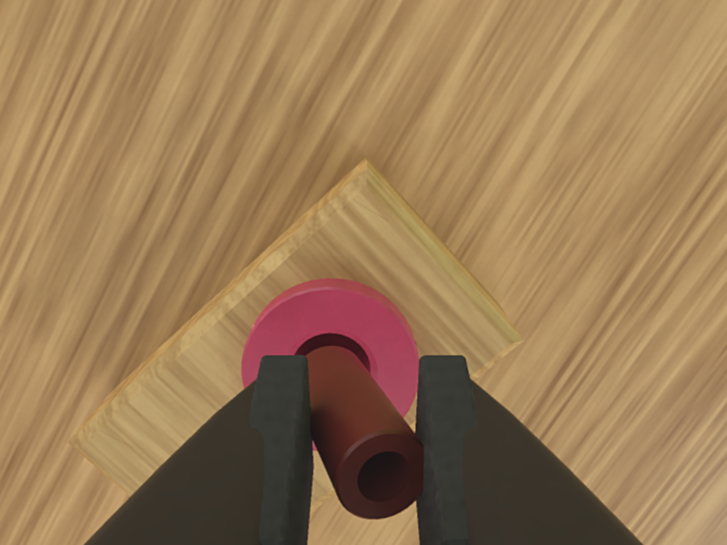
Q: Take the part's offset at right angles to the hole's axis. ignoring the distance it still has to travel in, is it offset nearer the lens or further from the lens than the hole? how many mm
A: nearer the lens, 4 mm
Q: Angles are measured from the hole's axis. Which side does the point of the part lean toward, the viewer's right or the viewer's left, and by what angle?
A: The viewer's left, 16°
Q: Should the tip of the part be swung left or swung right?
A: It should be swung right.
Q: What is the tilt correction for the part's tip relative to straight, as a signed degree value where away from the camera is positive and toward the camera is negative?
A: -2°
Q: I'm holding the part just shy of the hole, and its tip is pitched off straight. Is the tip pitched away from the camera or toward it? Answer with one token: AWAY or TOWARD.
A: AWAY
